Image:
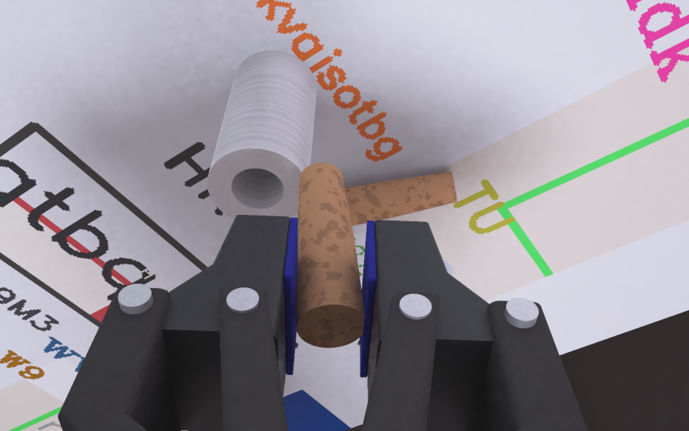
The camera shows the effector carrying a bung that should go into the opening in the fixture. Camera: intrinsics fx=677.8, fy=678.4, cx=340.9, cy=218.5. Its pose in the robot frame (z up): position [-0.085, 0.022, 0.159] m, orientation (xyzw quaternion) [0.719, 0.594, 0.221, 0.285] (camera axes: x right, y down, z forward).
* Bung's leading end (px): [321, 179]
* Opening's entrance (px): [257, 189]
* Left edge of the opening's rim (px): [231, 185]
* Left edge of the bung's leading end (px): [299, 177]
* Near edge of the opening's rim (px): [259, 168]
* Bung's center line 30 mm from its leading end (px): [328, 288]
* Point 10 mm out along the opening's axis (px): [252, 219]
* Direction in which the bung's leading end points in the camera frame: [-0.07, -0.68, 0.73]
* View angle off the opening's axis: 40.6°
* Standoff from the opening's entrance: 6.4 mm
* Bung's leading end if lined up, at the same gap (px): [254, 208]
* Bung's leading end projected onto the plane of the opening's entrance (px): [322, 160]
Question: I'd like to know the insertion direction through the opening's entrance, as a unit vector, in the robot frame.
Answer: [0.00, 0.00, -1.00]
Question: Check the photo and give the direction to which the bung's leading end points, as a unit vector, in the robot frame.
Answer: [-0.03, -0.08, -1.00]
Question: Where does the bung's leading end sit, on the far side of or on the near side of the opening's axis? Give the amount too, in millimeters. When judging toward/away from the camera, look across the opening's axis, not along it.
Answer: Near side, 10.3 mm
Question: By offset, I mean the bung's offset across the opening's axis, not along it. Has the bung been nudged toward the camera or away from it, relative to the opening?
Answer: Toward it
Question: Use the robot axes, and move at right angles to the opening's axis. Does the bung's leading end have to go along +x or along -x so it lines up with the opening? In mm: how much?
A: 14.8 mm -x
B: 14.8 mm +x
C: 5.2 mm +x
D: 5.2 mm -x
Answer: C
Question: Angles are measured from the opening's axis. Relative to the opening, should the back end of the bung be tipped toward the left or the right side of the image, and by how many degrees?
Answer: Toward the left side, 5.0 degrees
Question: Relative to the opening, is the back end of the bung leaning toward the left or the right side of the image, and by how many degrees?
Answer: Toward the right side, 5.0 degrees
